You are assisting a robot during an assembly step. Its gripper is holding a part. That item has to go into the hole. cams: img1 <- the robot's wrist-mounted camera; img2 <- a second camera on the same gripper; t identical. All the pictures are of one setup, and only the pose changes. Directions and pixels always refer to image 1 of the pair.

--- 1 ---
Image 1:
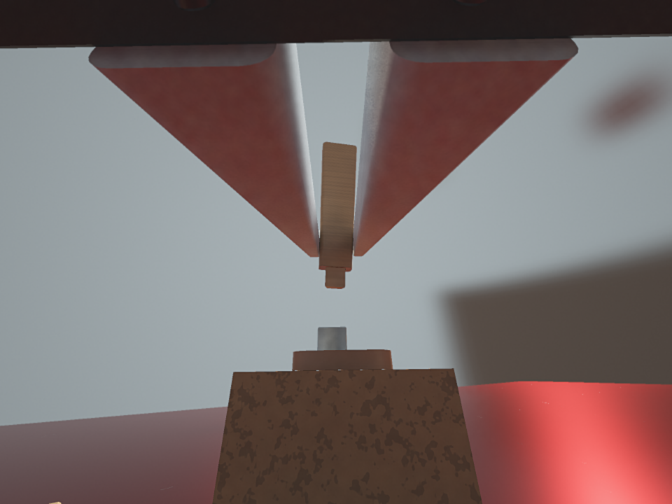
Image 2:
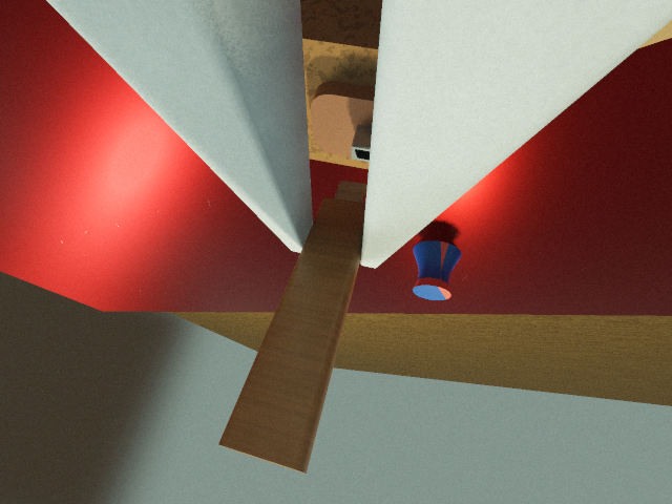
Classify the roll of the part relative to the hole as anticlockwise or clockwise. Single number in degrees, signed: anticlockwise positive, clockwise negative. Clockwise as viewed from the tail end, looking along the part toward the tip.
8

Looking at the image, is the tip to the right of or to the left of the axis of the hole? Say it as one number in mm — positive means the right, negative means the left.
1
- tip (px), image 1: (334, 287)
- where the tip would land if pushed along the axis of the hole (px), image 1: (335, 326)

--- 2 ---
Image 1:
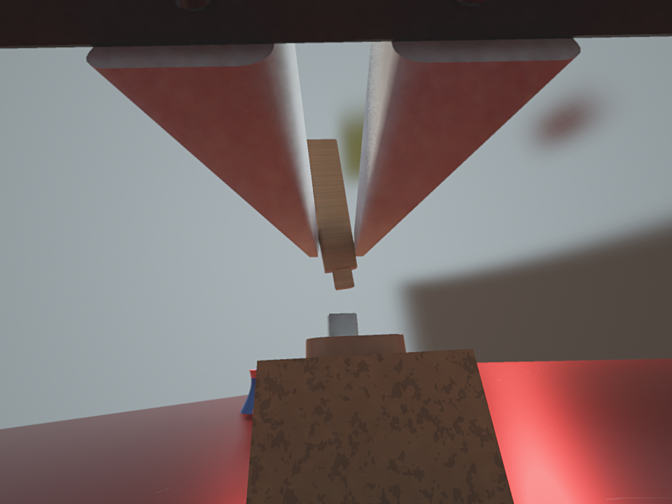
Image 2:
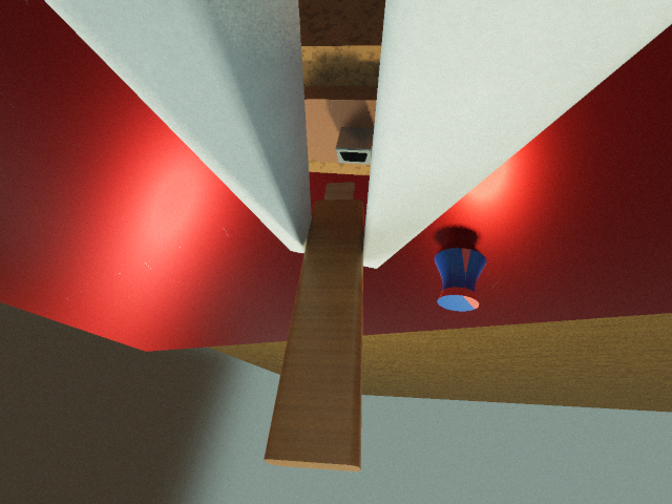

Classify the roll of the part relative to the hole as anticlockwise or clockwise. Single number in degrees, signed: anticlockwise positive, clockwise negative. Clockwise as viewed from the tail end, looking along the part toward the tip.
1

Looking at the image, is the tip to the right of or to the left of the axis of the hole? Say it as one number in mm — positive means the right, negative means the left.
2
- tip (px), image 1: (344, 288)
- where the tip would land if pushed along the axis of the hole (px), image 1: (346, 315)

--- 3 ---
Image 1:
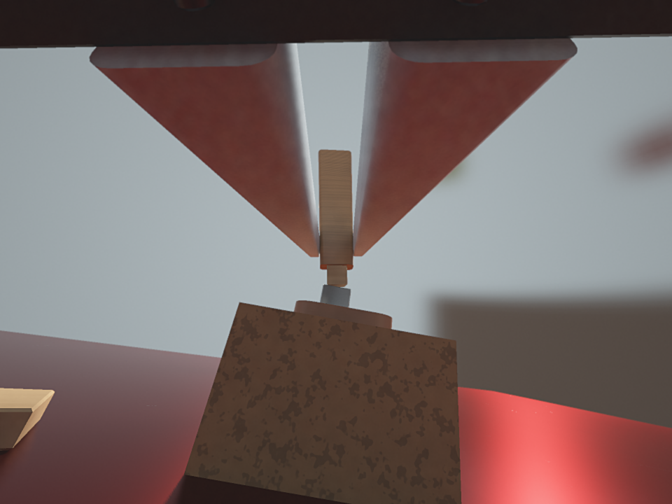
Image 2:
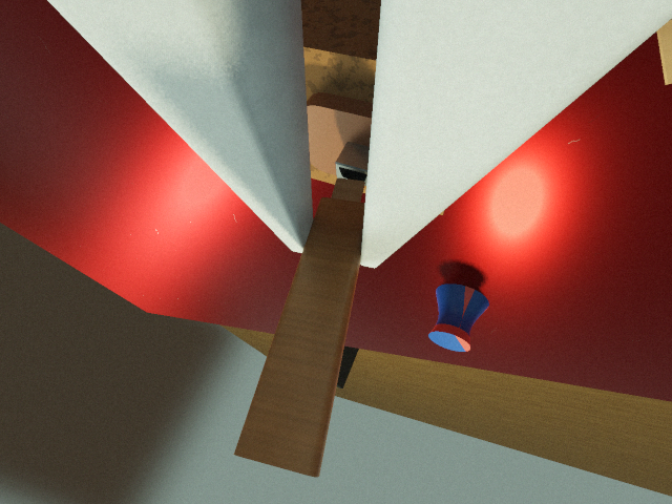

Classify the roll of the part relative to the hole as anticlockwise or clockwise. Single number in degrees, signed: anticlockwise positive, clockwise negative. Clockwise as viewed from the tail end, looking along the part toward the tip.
-1

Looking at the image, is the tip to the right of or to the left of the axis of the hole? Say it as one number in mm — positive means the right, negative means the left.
0
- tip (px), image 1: (336, 285)
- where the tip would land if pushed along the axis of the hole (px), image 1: (336, 289)

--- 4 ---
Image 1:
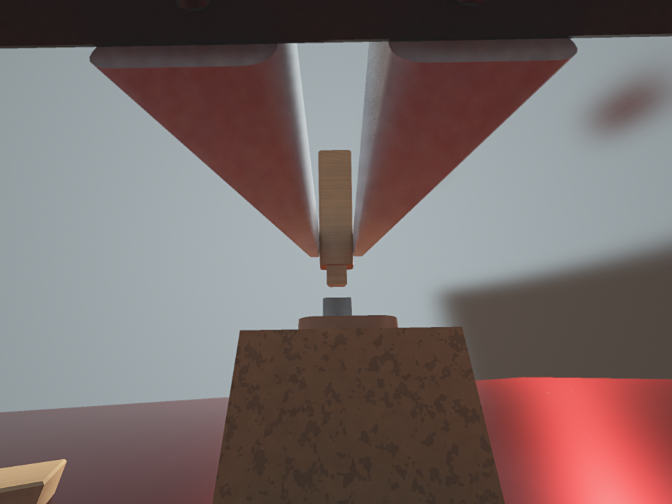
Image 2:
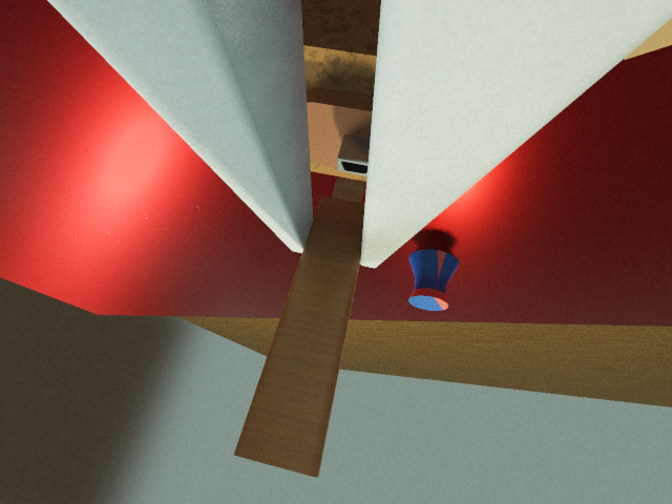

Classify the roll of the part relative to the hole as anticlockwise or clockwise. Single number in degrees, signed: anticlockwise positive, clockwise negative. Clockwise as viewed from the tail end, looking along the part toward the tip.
0

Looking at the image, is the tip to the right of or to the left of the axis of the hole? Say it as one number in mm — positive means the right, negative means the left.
0
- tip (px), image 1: (336, 285)
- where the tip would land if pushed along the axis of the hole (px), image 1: (337, 299)

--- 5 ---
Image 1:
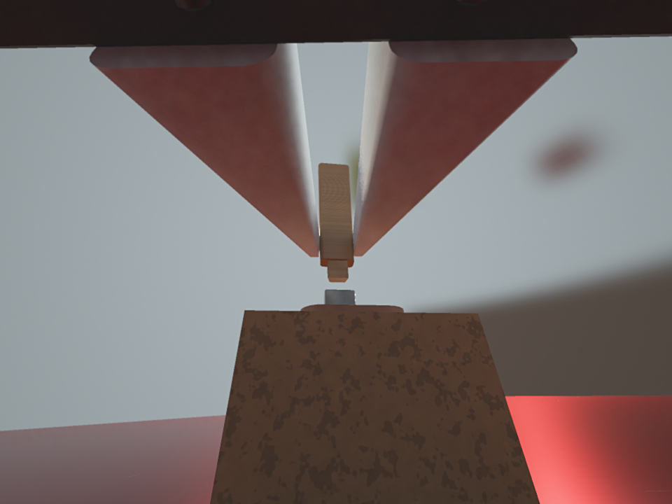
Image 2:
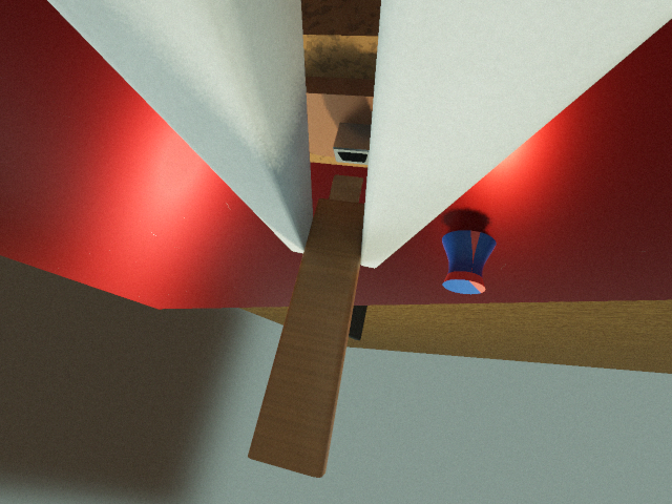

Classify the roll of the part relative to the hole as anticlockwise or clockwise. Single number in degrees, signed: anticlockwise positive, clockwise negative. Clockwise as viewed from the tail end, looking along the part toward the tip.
0

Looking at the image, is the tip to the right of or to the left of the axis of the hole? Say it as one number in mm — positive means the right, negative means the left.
0
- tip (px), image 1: (337, 280)
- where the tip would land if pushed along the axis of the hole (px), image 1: (338, 294)

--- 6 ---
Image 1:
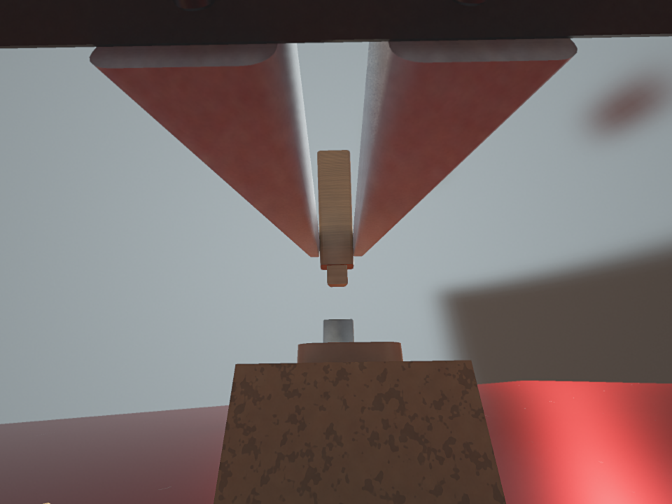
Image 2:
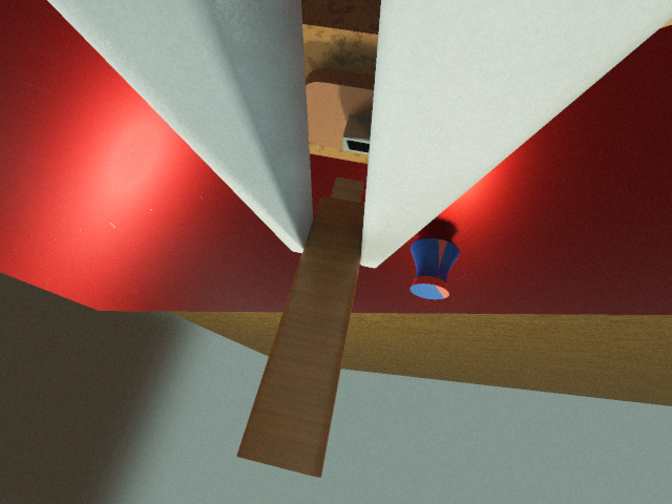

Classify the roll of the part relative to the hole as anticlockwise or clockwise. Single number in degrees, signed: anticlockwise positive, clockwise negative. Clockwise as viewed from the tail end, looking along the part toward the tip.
0

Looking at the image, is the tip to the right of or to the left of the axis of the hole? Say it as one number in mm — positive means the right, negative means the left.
0
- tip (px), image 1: (337, 285)
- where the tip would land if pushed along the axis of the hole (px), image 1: (338, 320)
